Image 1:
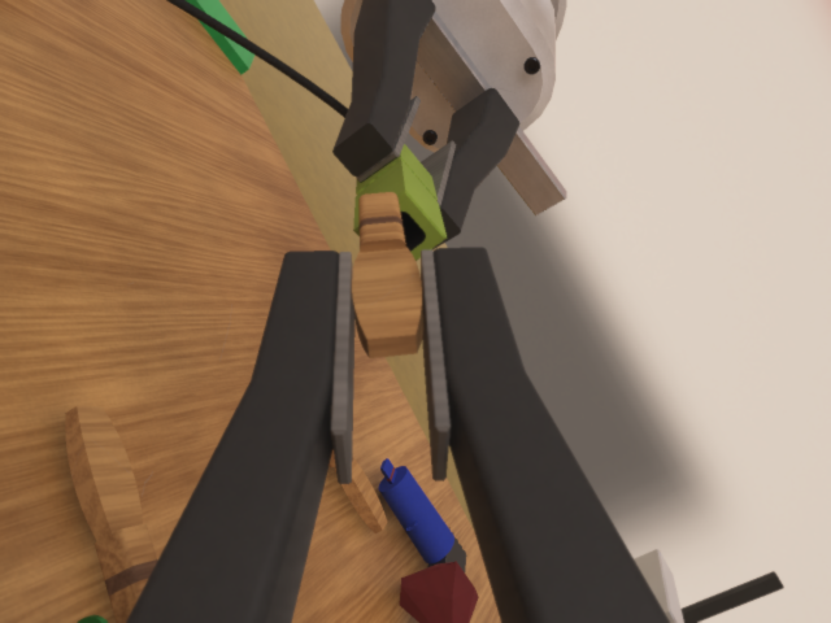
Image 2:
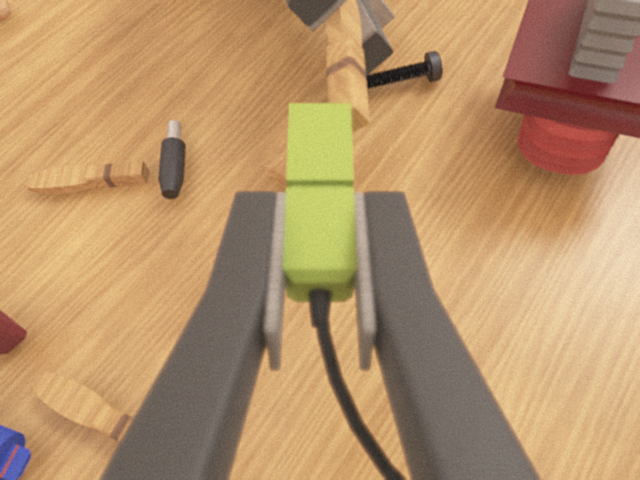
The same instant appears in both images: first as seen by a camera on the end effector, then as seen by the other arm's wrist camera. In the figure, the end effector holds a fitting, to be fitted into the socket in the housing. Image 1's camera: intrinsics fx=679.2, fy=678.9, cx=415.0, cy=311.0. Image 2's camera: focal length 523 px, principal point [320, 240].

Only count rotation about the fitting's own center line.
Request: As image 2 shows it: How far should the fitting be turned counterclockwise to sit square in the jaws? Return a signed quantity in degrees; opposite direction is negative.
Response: 4

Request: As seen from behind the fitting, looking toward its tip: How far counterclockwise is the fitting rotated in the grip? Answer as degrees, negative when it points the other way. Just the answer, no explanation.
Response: 4

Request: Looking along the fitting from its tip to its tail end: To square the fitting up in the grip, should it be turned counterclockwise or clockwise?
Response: Counterclockwise

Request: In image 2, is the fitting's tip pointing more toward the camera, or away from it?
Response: Toward
